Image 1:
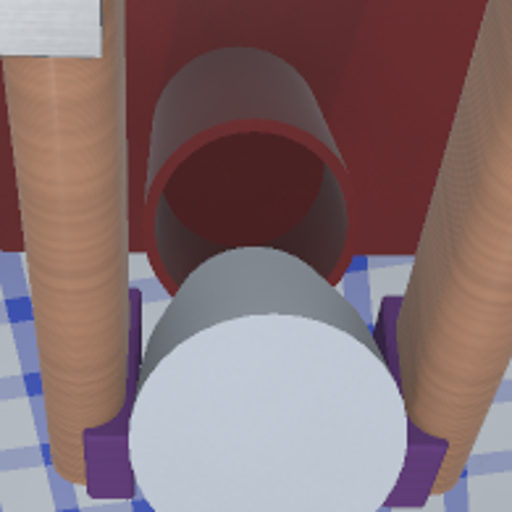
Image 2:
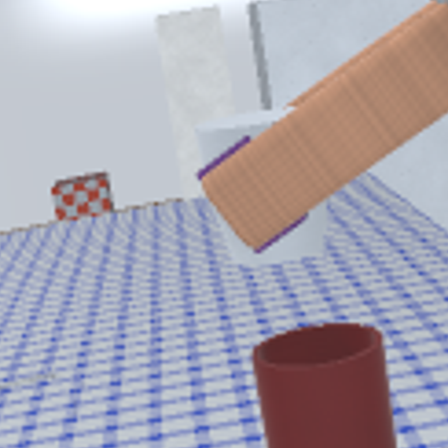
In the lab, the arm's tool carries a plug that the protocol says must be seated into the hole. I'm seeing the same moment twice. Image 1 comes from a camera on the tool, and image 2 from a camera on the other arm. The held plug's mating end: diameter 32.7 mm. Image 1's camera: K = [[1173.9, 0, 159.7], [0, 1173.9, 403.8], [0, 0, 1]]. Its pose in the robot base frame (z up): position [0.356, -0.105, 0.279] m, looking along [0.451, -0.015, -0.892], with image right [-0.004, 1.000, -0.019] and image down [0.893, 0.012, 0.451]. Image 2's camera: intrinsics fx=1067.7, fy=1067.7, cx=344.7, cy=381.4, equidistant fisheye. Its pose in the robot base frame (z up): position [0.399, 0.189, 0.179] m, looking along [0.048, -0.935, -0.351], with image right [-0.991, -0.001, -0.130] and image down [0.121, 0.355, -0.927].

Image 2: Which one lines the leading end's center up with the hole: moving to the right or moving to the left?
Right
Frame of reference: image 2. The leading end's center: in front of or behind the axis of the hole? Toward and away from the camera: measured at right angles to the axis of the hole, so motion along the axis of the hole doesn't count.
Behind
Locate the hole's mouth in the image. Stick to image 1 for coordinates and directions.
(250, 227)
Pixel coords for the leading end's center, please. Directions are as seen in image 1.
(252, 325)
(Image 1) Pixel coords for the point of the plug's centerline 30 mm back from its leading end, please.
(264, 415)
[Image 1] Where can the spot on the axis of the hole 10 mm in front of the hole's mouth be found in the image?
(253, 246)
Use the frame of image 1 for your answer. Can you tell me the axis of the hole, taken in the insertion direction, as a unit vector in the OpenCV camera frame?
[0.02, -0.45, 0.89]
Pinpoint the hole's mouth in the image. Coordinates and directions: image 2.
(316, 344)
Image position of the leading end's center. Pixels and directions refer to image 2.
(279, 252)
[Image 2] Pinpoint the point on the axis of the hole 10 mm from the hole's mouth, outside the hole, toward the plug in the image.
(311, 310)
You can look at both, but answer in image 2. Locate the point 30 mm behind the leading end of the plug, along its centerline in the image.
(262, 144)
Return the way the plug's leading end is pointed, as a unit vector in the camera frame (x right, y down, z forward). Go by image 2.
[0.13, 0.93, 0.35]
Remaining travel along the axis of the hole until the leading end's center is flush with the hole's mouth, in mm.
27 mm
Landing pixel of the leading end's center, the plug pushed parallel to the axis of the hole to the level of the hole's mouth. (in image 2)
(293, 346)
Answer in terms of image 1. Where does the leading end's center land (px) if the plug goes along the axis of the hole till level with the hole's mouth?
(244, 264)
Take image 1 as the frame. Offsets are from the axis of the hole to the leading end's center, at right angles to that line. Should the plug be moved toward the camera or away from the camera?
toward the camera
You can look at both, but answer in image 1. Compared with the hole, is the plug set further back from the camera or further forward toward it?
Further back
